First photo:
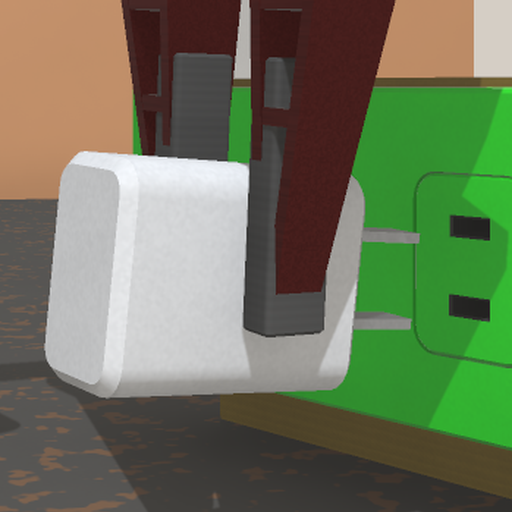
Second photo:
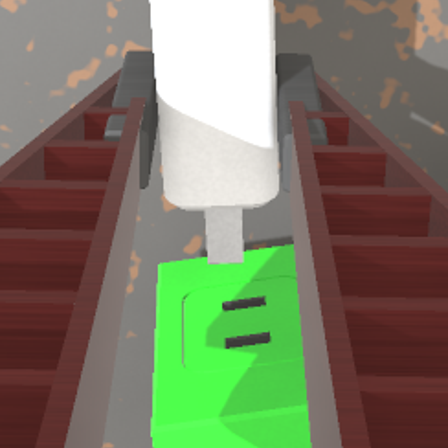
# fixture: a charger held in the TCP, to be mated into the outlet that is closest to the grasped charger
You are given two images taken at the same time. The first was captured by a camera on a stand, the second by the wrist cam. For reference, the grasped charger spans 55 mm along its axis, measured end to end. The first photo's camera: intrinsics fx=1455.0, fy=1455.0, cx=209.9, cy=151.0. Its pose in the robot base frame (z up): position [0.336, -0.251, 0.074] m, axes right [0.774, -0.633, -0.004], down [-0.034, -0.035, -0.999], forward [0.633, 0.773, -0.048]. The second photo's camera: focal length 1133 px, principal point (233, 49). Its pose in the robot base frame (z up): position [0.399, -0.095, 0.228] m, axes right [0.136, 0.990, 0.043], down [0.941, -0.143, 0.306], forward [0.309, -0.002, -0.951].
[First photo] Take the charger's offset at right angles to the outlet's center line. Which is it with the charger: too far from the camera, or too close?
Too close to the camera, 1.4 mm.
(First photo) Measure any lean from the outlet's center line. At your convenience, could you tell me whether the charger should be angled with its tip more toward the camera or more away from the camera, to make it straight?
Away
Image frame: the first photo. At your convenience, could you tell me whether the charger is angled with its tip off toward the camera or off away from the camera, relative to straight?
Toward
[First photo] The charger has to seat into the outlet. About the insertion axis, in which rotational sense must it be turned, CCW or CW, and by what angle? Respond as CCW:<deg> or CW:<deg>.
CCW:3
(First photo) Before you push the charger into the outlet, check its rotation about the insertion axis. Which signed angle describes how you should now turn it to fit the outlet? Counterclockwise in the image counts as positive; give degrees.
+3°
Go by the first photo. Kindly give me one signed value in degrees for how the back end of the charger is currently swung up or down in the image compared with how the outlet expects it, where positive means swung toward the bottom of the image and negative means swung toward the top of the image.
-6°
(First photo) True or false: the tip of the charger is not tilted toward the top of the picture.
True
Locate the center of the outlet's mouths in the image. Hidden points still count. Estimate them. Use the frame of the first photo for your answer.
(469, 267)
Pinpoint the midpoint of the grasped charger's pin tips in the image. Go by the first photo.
(402, 278)
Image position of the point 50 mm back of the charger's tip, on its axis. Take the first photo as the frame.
(114, 272)
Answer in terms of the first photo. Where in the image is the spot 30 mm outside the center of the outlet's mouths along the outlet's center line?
(332, 285)
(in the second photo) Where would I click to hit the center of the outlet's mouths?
(245, 321)
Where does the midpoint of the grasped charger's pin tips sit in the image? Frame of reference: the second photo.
(225, 242)
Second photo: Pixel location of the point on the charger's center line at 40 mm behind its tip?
(215, 38)
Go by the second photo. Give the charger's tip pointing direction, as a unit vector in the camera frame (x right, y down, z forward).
[0.04, 0.92, 0.40]
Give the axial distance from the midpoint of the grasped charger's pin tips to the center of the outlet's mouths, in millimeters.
16.7 mm
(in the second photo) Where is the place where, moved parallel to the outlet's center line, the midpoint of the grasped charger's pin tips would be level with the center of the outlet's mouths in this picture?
(238, 322)
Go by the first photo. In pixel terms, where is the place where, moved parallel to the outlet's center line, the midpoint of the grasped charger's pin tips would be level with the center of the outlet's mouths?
(476, 268)
